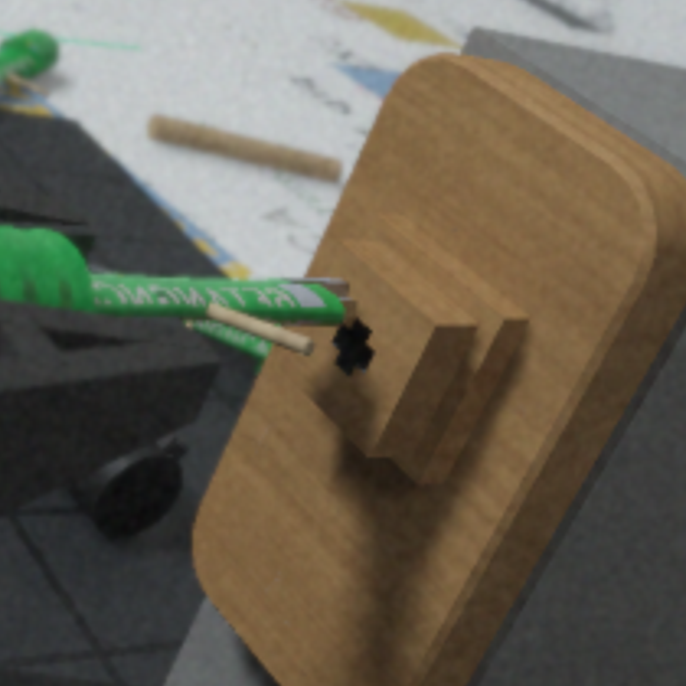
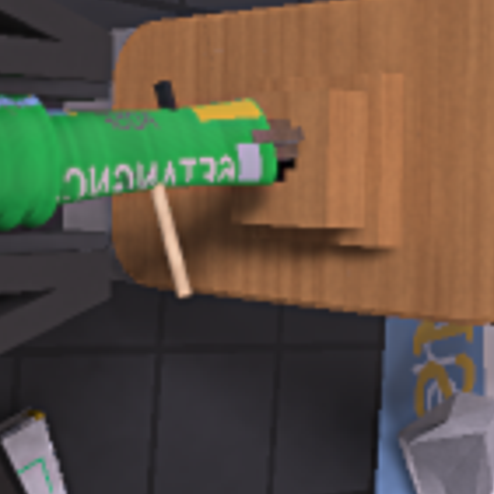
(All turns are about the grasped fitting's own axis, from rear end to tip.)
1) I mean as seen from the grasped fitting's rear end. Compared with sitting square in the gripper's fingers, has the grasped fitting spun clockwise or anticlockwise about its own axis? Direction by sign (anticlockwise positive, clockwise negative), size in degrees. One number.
18

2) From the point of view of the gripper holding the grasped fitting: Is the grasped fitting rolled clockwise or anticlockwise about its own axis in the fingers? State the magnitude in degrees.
anticlockwise, 18 degrees

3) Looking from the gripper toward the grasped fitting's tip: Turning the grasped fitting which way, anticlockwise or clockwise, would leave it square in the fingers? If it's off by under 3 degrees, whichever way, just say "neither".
clockwise

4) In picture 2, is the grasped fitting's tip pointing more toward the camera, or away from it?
away
